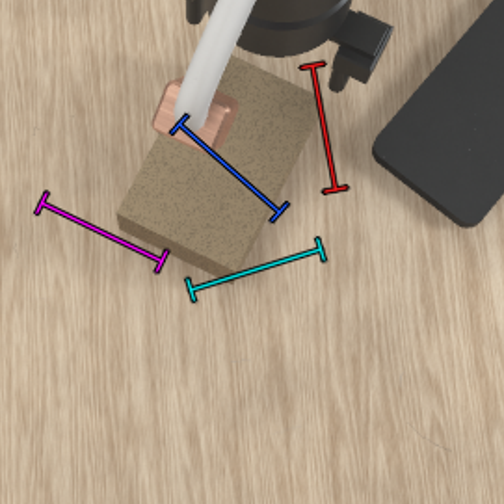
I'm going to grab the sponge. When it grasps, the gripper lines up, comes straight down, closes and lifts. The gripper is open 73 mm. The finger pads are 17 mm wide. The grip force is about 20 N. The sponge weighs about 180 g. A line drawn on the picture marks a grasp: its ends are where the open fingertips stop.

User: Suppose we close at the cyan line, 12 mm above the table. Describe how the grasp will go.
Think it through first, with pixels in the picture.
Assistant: Open fingertips: [190, 289] and [320, 249]
Way in: clear.
The fingers overlap it by 18 mm from their tips.
They only catch its edge, so the first finger pushes it aside.
Answer: A finger catches its edge, and pushes it aside.
